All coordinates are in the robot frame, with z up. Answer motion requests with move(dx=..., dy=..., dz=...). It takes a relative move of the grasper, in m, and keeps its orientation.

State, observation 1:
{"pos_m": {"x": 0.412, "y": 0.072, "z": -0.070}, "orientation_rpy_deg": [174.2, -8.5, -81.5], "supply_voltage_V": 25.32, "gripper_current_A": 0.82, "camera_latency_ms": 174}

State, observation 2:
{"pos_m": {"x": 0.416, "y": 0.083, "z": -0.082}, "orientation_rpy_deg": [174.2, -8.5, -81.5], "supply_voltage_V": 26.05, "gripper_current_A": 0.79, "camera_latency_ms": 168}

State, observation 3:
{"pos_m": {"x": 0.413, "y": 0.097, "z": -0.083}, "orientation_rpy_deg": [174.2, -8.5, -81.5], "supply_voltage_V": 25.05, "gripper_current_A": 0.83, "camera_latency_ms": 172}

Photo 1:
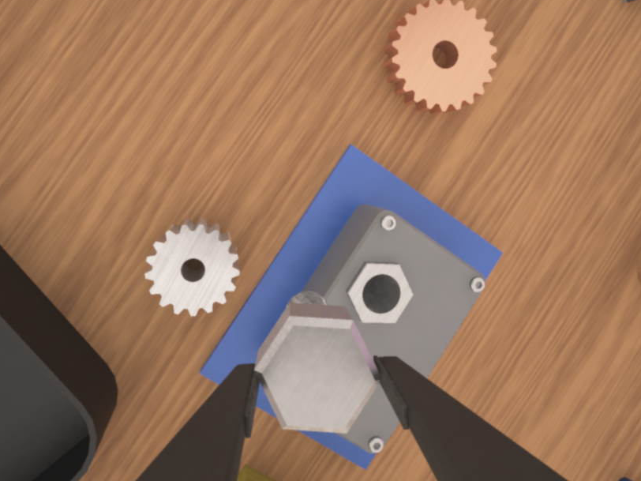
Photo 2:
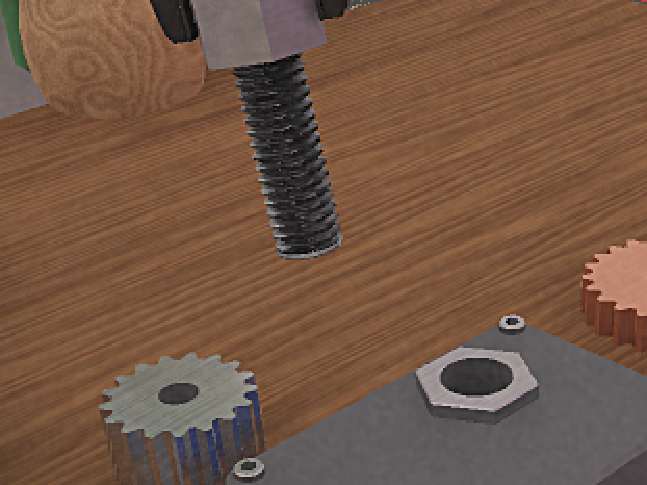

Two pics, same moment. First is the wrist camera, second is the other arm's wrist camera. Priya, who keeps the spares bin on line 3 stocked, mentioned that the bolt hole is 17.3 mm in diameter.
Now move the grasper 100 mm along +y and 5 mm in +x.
move(dx=0.005, dy=0.100, dz=0.000)
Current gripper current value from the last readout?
0.83 A
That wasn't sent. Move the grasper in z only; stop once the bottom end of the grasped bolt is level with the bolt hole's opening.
move(dx=0.000, dy=0.000, dz=-0.029)
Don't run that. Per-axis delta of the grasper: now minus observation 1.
{"x": 0.001, "y": 0.025, "z": -0.013}
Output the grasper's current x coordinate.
0.413
